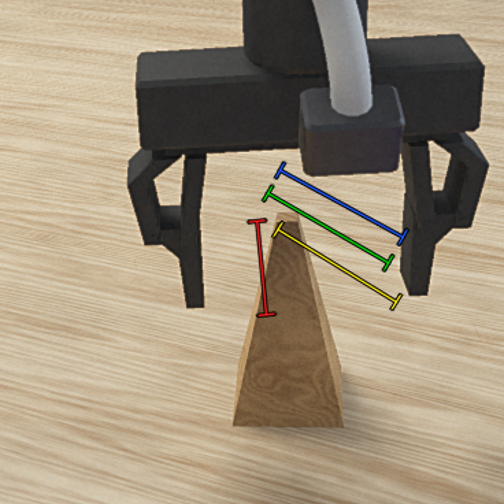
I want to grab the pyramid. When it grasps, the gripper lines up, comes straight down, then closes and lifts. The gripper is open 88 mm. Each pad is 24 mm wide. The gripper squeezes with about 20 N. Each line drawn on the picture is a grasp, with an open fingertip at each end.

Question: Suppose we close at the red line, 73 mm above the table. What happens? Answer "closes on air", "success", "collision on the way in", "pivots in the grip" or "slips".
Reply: success
